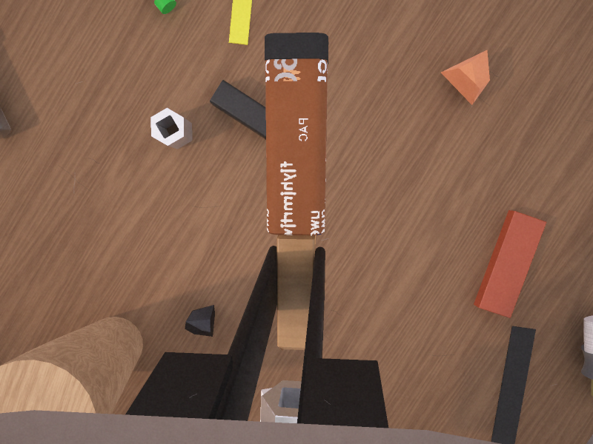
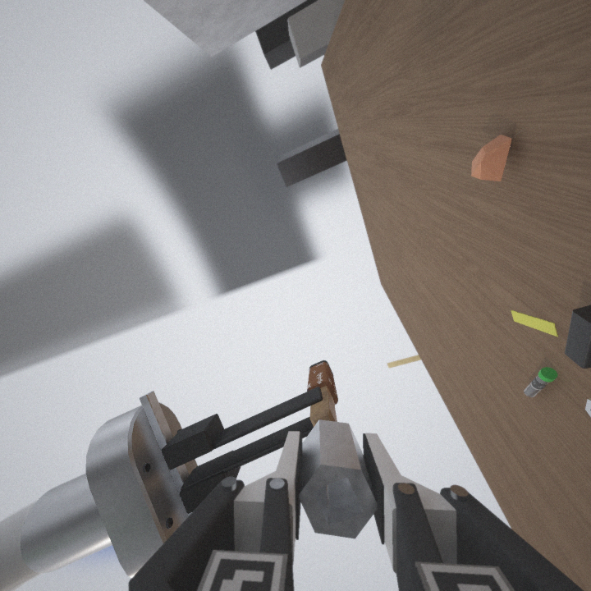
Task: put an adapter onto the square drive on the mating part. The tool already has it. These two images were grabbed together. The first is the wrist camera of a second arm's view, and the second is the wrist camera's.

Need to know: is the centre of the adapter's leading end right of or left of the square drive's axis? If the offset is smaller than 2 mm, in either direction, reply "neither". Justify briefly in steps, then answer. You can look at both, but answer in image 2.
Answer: Leading end at (331, 446), square drive at (324, 424)
Gap along the axis ≈ 23.9 mm
Pushed straight on, it lands at (329, 422)
Its miss has a component of 5.4 px right
Scale that way ≈ 1.79 px/mm
Offset = 5.4 / 1.79 = 3.0 mm
Final answer: right
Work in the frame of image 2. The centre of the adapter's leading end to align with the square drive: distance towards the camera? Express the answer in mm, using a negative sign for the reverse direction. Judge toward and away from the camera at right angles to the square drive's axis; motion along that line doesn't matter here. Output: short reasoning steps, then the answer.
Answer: Image 2: leading end at (331, 446), square drive at (324, 424)
Image 1: leading end at (297, 397), square drive at (296, 344)
Let g be the gap along the axis, d the offset away from image 2's camera, and s the offset to the right in image 2
s ≈ 3.0 mm
In image 2 it looks 9.2 mm out along the axis: 0.43 g + 0.9 d - 0.02 s = 9.2
In image 1 it looks 19.8 mm out along the axis: 0.89 g + 0.13 d - 0.43 s = 19.8
Solving: g = 23.9 mm, d = -1.1 mm
Final answer: -1.1
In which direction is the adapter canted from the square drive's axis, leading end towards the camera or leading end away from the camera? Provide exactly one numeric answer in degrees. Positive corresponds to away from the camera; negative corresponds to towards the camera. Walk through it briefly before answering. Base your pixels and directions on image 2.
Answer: If it were straight, the adapter would be seen about 29° from end-on
It's seen about 30° from end-on
Its back end leans 30 - 29 = 1° away from the camera, so its leading end points towards the camera
Final answer: -1
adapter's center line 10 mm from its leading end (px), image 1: (296, 421)
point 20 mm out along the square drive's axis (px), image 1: (296, 393)
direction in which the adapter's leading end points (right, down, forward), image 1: [0.02, -0.98, -0.21]
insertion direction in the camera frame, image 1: [0.00, -0.98, -0.21]
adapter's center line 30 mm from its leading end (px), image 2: (337, 495)
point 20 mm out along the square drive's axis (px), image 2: (325, 444)
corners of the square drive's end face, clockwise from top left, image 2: (311, 419), (328, 412), (336, 429), (319, 437)
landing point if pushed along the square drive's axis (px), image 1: (297, 340)
